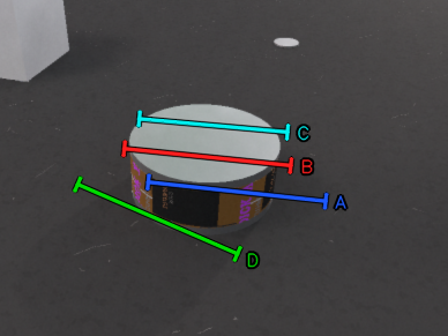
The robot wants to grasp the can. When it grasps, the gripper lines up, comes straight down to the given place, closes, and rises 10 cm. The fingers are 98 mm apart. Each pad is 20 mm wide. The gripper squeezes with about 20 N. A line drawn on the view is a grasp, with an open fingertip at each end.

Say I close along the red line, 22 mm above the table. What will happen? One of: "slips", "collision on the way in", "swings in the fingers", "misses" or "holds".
holds
